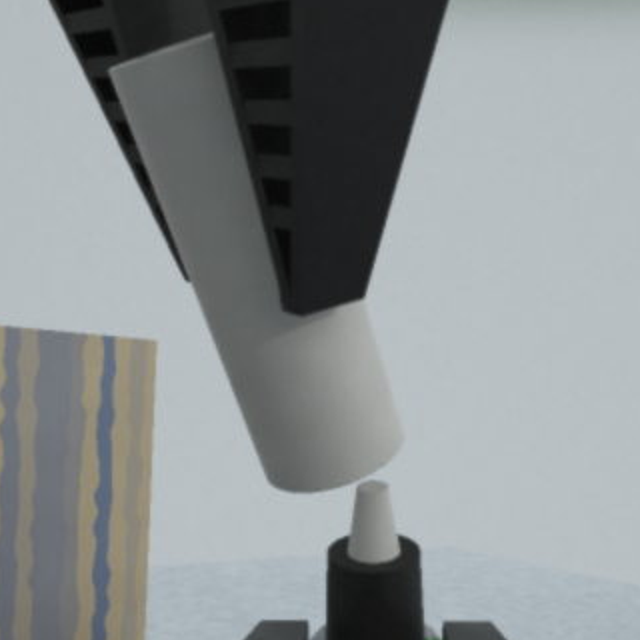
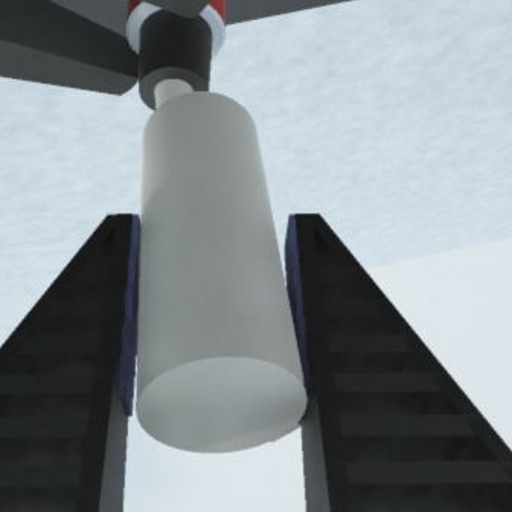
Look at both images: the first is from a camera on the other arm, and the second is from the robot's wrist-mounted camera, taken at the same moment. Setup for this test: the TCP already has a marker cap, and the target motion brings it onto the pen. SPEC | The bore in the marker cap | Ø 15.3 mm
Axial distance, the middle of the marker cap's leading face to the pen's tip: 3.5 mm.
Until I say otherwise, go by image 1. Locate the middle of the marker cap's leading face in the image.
(335, 454)

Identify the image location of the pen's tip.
(372, 486)

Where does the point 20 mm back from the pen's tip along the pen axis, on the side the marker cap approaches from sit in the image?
(370, 335)

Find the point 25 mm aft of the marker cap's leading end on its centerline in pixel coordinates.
(274, 276)

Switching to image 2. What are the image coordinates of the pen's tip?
(172, 133)

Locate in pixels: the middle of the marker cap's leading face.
(200, 140)

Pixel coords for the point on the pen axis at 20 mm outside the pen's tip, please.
(168, 232)

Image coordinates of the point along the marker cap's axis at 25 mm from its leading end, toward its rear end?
(208, 243)

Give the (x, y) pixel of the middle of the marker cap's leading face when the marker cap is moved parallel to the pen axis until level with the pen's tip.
(200, 124)

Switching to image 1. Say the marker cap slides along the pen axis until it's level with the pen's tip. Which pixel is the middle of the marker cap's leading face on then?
(336, 479)

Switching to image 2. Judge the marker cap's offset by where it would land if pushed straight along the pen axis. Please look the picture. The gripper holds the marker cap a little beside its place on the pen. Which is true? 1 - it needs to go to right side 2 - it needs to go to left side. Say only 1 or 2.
2

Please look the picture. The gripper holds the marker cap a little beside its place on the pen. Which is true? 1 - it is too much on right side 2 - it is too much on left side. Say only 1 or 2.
1

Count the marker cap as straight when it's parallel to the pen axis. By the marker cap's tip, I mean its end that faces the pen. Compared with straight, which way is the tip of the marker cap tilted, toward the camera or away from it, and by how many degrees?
Away from the camera, 16°

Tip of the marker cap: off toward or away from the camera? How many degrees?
Away, 16°

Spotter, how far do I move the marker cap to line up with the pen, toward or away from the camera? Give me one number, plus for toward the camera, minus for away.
-3 mm

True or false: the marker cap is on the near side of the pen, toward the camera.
True
